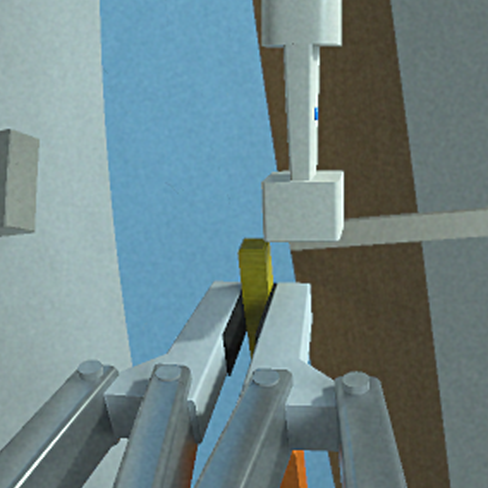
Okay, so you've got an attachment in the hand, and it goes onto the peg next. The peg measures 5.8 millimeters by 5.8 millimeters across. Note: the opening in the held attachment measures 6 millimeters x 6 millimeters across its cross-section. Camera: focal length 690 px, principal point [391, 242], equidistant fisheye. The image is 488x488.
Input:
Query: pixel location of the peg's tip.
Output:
[253, 243]

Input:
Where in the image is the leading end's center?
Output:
[305, 233]

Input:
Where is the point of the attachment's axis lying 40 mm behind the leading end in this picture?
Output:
[302, 31]

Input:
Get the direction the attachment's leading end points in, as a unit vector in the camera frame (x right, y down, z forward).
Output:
[0.00, 0.97, 0.24]

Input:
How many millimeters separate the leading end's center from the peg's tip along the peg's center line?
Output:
4 mm

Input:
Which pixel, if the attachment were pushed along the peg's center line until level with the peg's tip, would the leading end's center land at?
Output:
[306, 251]

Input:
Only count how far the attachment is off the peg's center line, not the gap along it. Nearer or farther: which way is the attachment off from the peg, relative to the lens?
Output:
Nearer

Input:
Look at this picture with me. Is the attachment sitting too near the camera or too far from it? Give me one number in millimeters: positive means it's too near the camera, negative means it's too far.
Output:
+5 mm

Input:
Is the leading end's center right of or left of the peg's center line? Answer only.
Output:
right

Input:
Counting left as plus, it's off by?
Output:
-11 mm

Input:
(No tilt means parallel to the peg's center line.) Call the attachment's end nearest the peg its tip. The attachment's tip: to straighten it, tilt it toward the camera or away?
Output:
Away, by 15°.

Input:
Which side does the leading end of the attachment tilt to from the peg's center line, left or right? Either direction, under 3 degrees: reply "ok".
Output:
ok

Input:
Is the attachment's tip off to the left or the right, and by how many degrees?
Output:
The left, 2°

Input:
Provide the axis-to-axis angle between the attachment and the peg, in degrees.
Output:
15 degrees
